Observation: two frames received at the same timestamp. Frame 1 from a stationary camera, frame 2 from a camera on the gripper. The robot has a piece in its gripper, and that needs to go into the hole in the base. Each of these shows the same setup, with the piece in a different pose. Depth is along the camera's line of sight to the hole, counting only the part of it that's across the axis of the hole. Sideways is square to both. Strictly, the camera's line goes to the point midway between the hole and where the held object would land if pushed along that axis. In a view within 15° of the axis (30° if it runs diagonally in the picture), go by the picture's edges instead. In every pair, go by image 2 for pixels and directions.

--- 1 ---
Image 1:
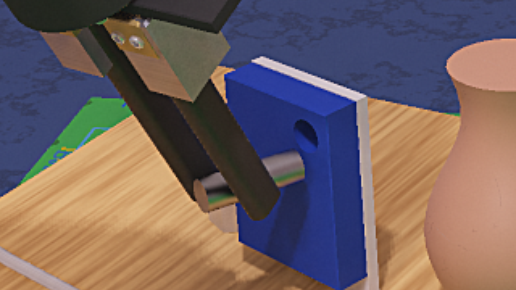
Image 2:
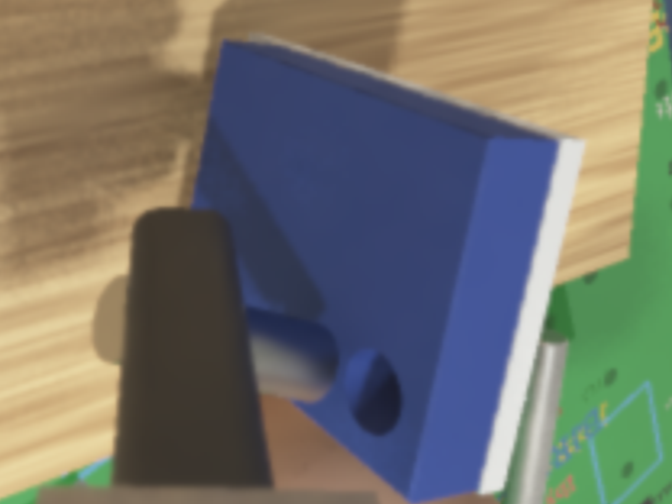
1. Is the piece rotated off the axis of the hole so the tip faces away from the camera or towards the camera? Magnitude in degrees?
7° away
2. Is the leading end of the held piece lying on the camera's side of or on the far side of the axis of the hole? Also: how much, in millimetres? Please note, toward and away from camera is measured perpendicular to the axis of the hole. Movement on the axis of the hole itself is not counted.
8.1 mm to the far side
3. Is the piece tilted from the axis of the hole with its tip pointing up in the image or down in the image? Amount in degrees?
13° down
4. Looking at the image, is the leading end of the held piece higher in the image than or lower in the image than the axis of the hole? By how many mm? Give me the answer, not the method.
5.7 mm higher
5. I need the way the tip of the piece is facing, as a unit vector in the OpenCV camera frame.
[0.78, 0.33, 0.52]

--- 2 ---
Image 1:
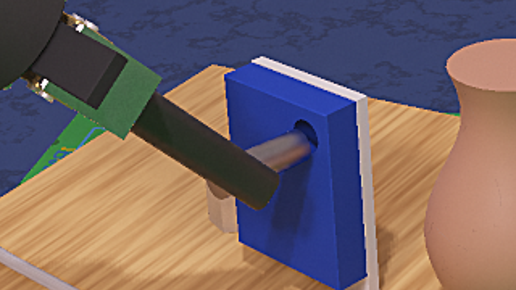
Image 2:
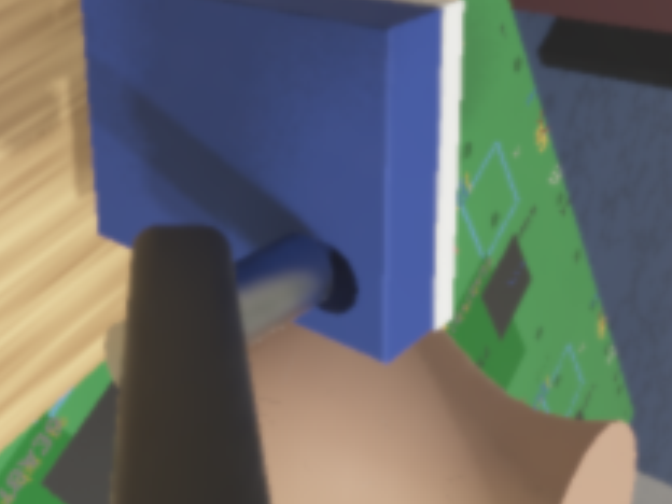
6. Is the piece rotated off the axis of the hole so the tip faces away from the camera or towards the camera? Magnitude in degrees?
1° away
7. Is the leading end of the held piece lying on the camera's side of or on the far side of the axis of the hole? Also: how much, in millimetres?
1.4 mm to the far side
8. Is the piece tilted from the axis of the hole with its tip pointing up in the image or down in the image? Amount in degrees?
1° down
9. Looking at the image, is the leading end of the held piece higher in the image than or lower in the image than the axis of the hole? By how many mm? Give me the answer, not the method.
3.2 mm higher
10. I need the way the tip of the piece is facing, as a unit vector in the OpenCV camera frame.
[0.70, -0.19, 0.69]

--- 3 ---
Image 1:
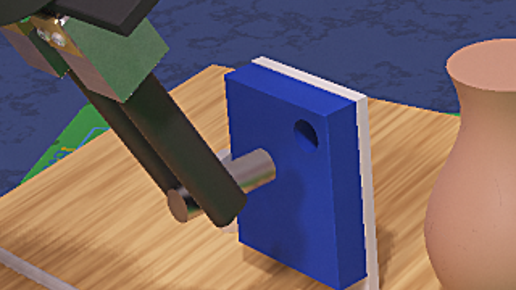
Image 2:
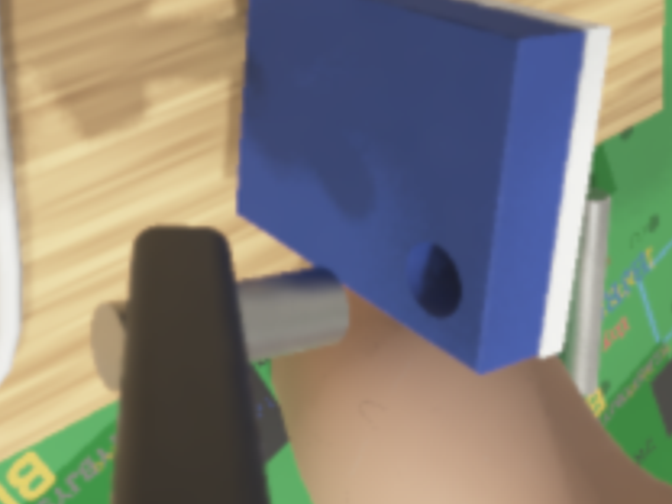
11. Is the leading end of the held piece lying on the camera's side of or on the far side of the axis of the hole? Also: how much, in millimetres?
2.9 mm to the far side
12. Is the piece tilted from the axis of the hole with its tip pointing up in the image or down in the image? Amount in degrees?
3° down
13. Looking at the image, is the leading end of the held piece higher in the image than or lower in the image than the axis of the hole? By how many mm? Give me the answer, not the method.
0.8 mm higher
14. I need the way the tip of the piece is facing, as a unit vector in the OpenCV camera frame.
[0.87, -0.02, 0.50]
